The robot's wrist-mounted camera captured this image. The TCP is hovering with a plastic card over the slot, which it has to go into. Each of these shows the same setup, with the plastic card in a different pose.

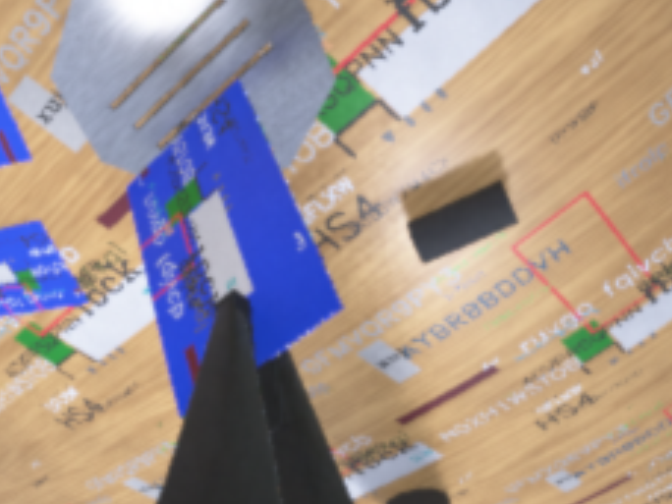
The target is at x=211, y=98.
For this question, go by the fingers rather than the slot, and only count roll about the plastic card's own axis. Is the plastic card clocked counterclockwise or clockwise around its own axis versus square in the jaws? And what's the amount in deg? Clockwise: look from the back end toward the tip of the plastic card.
Counterclockwise, 1°
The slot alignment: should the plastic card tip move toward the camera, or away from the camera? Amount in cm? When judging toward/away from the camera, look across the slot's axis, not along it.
Toward, 1.00 cm
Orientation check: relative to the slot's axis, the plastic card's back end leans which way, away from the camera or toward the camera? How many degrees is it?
Away, 6°
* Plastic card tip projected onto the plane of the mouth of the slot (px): x=184, y=119

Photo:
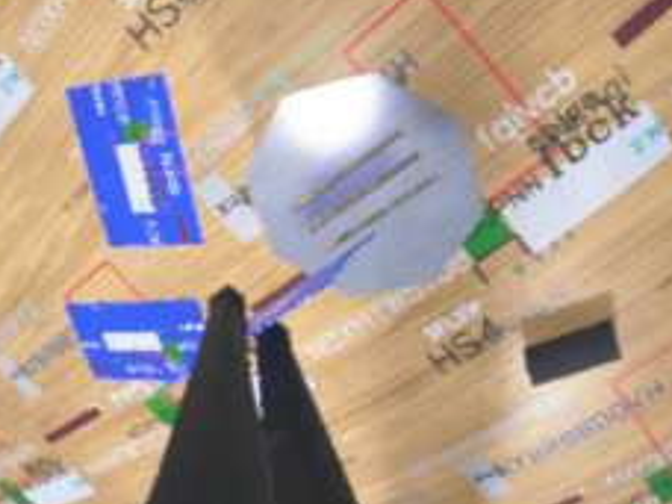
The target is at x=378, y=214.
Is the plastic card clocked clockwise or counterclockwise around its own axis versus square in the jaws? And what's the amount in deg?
Clockwise, 5°
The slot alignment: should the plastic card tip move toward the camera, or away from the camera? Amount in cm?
Toward, 1.48 cm
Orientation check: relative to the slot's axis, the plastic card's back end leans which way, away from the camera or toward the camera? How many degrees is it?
Toward, 18°
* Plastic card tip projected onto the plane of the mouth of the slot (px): x=331, y=235

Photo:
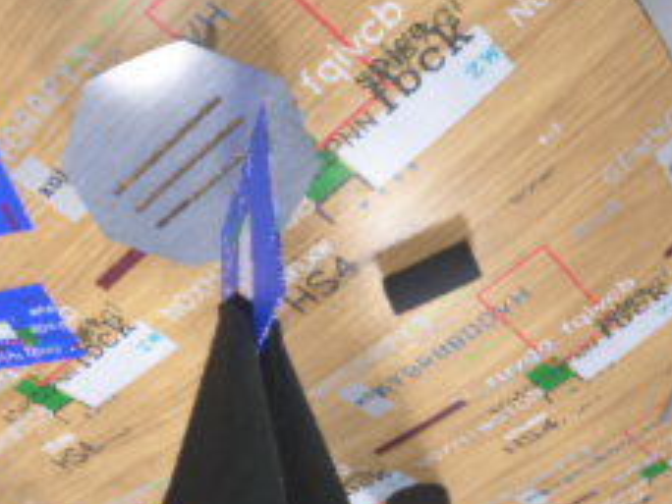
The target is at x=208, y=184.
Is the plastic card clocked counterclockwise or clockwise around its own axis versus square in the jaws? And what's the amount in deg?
Counterclockwise, 30°
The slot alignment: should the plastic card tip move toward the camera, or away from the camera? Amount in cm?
Away, 1.29 cm
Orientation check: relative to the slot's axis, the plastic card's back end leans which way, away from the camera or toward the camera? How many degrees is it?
Away, 1°
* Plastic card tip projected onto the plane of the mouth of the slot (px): x=241, y=154

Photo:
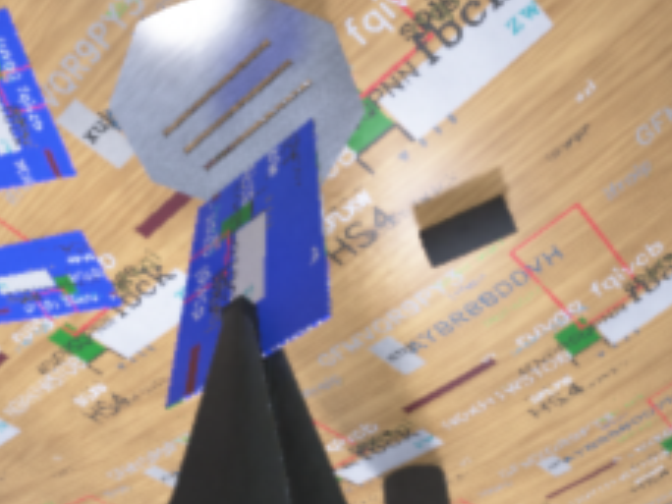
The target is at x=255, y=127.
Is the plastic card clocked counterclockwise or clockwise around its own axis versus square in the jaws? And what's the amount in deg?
0°
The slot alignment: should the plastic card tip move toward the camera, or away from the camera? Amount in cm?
0.00 cm
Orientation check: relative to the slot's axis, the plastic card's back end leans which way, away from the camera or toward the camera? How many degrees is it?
0°
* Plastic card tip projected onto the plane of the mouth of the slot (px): x=255, y=127

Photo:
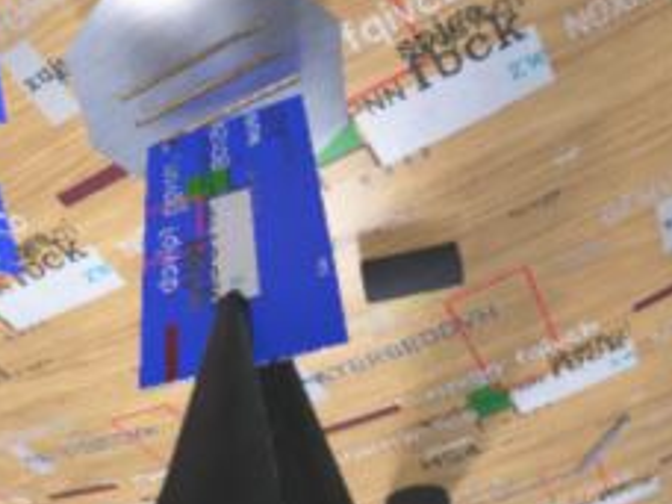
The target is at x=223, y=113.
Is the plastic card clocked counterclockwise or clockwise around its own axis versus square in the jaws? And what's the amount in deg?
Clockwise, 23°
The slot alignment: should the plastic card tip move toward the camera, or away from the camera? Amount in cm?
Toward, 0.02 cm
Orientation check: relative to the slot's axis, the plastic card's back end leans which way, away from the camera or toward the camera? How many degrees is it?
Away, 12°
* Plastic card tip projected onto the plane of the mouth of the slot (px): x=223, y=114

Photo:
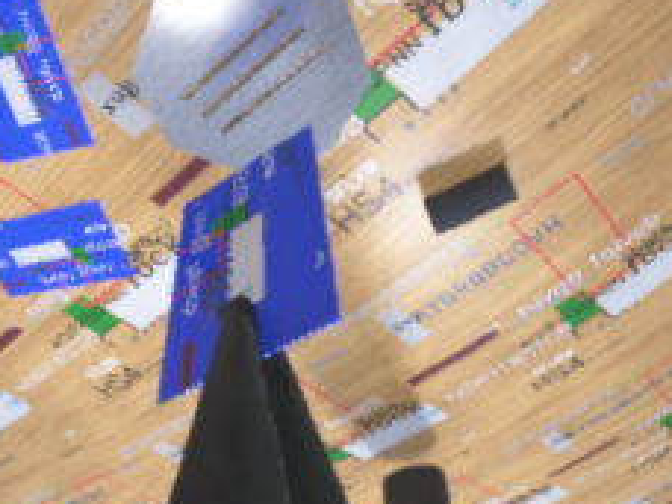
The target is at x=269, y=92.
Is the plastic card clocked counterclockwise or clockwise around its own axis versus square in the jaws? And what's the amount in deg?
Clockwise, 7°
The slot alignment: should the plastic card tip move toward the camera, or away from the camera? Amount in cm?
Toward, 0.56 cm
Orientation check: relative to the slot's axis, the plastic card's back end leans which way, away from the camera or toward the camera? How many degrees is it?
Toward, 1°
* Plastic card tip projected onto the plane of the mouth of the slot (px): x=249, y=103

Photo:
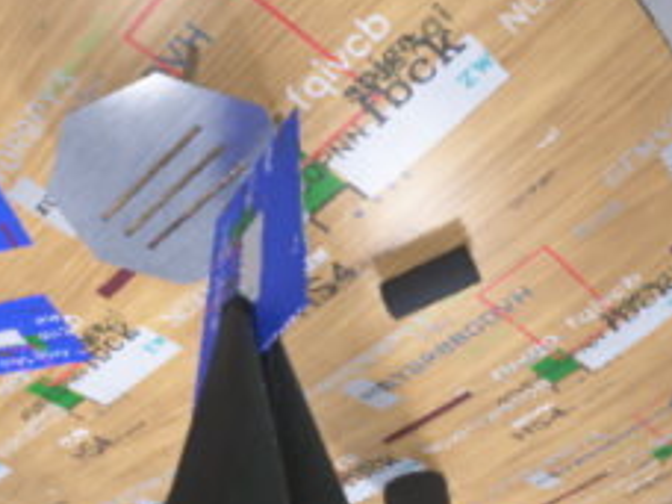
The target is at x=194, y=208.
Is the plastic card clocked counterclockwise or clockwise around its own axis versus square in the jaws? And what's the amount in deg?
Counterclockwise, 16°
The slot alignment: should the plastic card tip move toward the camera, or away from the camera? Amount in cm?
Away, 2.30 cm
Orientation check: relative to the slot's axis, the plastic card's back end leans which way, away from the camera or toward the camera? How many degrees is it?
Toward, 1°
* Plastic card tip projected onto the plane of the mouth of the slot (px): x=255, y=160
